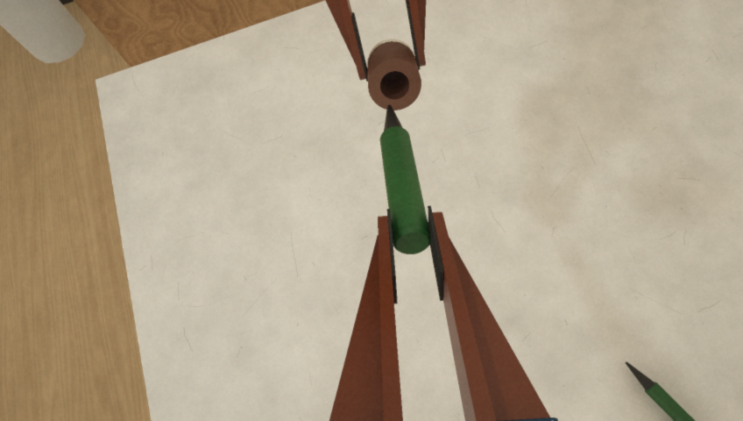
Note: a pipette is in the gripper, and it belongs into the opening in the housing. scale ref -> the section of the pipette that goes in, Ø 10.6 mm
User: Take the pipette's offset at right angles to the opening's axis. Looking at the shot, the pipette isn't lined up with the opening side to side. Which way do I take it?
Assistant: Right
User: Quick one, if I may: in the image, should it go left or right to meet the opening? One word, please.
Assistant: right
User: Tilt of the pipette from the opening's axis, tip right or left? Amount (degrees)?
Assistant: Left, 1 deg
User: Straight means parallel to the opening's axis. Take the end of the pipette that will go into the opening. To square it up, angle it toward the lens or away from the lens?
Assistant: Away from the lens
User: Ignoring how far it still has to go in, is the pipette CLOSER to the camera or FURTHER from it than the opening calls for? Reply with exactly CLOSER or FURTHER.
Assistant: FURTHER
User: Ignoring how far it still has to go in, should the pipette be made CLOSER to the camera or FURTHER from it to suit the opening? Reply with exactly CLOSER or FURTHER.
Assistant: CLOSER
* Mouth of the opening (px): (394,85)
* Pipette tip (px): (389,106)
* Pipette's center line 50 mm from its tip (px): (400,172)
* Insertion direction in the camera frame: [-0.02, -0.60, 0.80]
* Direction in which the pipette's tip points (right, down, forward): [-0.06, -0.69, 0.72]
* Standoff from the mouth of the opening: 12.9 mm
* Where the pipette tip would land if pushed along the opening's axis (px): (388,95)
